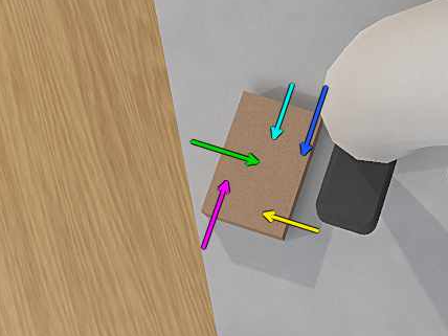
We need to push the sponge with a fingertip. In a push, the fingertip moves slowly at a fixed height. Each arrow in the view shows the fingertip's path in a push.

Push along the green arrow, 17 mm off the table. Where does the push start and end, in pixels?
From (192, 141) to (256, 161)

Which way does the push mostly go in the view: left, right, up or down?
right

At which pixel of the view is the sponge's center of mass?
(263, 166)

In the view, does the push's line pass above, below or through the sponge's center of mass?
Through it

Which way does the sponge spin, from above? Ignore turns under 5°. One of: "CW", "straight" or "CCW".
straight
